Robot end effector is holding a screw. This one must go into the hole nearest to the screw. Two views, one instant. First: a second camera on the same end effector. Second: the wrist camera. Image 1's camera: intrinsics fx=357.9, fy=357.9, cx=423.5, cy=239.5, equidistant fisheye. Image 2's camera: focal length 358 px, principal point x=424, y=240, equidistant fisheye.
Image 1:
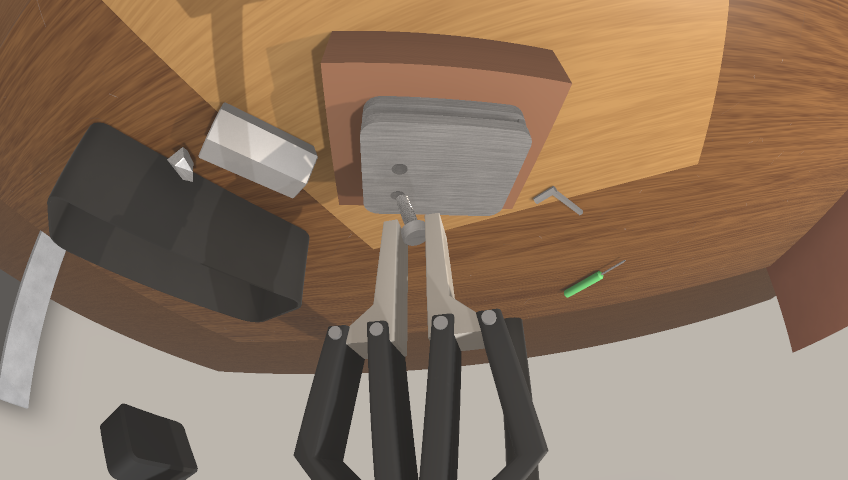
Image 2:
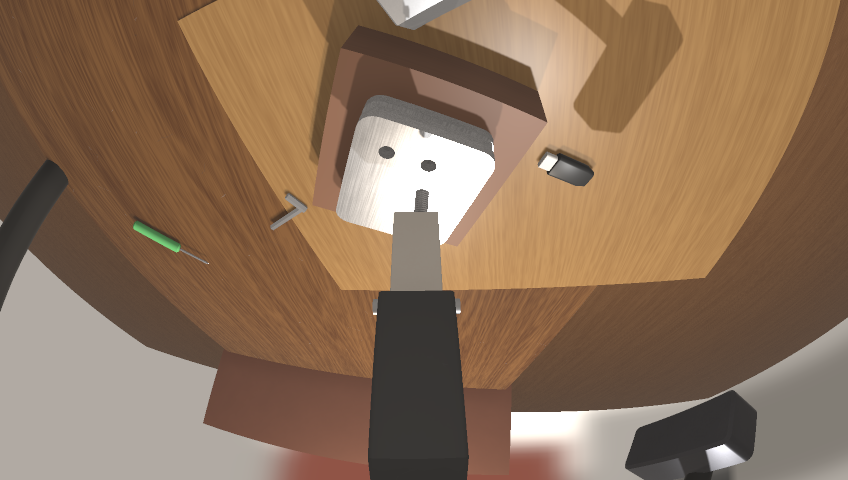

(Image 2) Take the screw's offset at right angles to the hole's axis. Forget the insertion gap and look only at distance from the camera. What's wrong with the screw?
Too far from the camera.

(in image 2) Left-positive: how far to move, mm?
-1 mm

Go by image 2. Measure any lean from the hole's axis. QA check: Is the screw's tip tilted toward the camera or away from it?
The tip is tilted 16° toward the camera.

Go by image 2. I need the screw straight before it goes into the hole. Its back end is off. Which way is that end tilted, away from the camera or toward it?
Away from the camera.
